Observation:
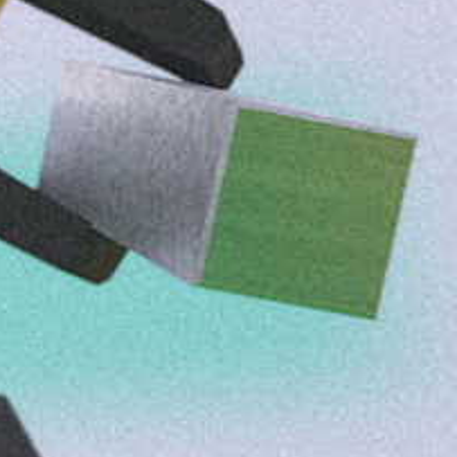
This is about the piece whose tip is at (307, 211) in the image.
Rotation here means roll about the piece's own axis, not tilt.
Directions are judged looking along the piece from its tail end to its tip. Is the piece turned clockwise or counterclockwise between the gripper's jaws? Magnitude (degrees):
clockwise, 20.0°
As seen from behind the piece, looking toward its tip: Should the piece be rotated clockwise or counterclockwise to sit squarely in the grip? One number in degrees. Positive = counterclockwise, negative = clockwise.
+20.0
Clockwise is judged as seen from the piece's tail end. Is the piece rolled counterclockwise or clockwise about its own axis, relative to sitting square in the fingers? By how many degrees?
clockwise, 20.0°
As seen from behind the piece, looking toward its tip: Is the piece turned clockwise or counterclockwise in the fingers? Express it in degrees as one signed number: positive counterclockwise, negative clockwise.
-20.0
